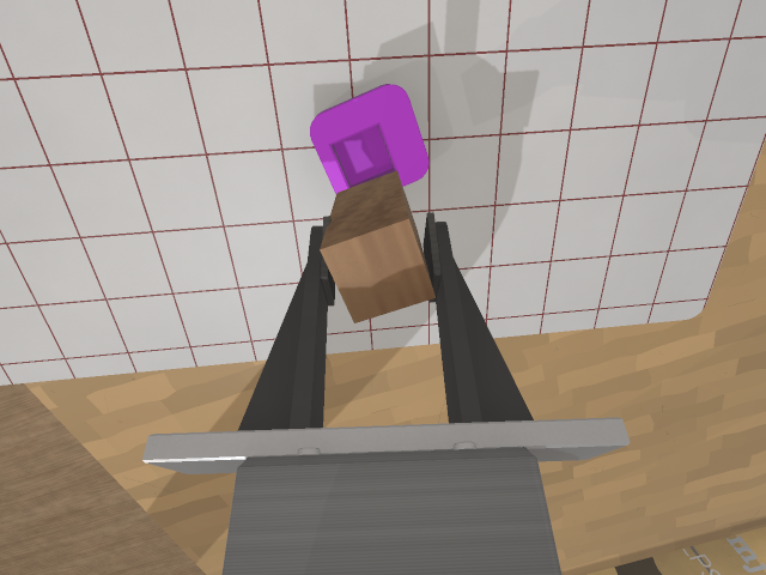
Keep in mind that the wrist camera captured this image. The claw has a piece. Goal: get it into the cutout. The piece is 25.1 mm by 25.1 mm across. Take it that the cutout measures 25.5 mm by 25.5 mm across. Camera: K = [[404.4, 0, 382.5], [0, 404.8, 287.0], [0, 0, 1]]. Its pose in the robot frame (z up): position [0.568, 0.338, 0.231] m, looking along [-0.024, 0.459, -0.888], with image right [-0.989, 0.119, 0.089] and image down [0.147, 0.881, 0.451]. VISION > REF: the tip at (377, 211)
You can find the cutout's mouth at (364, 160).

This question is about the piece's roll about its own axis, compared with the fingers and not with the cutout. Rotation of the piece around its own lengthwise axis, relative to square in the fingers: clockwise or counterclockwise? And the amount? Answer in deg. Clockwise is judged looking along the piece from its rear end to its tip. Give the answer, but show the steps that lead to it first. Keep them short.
Across its tip, its midline runs from (348, 221) to (407, 200)
Square in the fingers, that would run from (346, 212) to (409, 210)
So it's rolled about 18° counterclockwise
So: Counterclockwise, 18°
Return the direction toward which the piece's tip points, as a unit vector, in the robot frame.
[-0.07, -0.01, -1.00]
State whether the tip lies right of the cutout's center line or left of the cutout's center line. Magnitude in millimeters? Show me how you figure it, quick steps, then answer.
Tip at (377, 211), cutout at (364, 160)
Gap along the axis ≈ 53.7 mm
Pushed straight in, it lands at (369, 181)
Its miss has a component of 4.7 px right
Scale that way ≈ 1.94 px/mm
Offset = 4.7 / 1.94 = 2.4 mm
So: Right, 2.4 mm
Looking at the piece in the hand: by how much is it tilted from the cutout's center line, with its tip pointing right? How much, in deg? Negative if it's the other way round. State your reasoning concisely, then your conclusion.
Tip at (377, 211)
50 mm back along its center line: (379, 263)
If it were straight, that would be at (391, 259)
The difference has a component of 11.6 px left
At about 3.4 px/mm, that's 11.6 / 3.4 = 3.4 mm
Its rear end leans asin(3.4 / 50) = 4° that way, so its tip points right
So: 4
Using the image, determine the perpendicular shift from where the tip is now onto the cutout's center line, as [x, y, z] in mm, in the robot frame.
[1.1, -11.3, 0.0]
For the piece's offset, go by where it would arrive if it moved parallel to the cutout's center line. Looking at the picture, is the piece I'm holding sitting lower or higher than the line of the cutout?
lower
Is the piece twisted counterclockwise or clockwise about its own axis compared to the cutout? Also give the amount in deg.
Clockwise, 2°
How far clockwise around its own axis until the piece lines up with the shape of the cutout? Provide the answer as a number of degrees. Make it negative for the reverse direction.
-2
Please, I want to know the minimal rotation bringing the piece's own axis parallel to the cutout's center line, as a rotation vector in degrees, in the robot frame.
[1, -4, 0]
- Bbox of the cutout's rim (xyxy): [331, 124, 397, 192]
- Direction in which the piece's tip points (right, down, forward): [-0.02, -0.47, 0.88]
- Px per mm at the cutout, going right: 2.0
